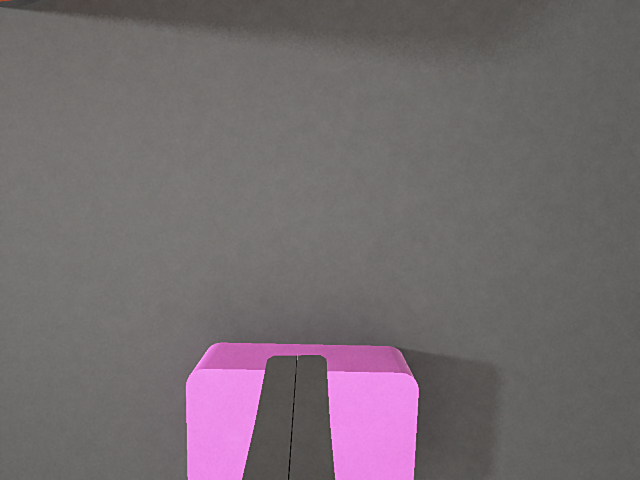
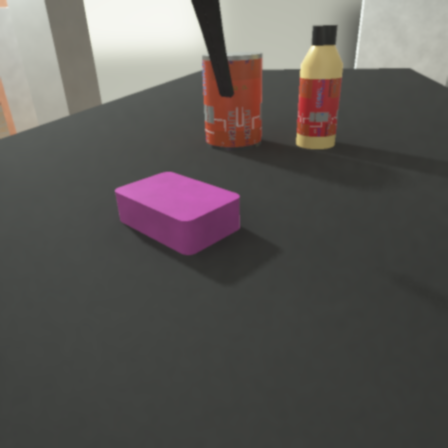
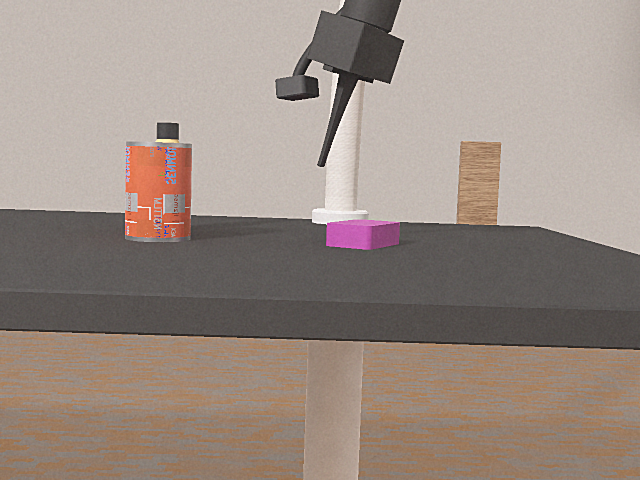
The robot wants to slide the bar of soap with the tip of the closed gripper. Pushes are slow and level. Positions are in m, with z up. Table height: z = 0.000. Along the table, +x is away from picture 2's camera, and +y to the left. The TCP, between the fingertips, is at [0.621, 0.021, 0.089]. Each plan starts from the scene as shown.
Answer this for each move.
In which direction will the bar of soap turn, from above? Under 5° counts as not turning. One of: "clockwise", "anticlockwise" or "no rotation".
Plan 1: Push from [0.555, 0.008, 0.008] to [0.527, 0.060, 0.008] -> clockwise
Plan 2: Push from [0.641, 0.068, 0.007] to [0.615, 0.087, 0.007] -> anticlockwise
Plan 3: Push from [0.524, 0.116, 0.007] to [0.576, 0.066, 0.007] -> no rotation
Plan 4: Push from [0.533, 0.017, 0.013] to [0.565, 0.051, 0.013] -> no rotation
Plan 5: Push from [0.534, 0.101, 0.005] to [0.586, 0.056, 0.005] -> no rotation
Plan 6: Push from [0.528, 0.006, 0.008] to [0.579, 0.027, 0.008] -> anticlockwise
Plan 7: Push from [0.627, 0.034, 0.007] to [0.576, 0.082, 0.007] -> anticlockwise
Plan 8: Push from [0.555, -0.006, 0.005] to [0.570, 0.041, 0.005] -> no rotation
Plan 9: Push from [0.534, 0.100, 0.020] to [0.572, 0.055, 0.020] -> anticlockwise
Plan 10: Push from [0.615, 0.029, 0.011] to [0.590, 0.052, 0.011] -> no rotation
